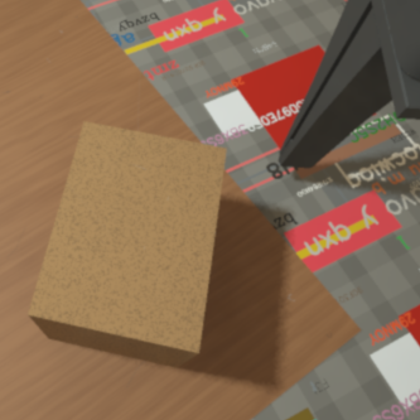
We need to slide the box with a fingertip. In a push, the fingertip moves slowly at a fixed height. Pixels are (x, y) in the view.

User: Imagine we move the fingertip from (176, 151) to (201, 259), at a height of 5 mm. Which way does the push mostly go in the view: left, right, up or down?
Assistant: down

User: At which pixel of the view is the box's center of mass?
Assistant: (132, 249)

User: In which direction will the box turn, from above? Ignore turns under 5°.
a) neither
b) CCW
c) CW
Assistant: c
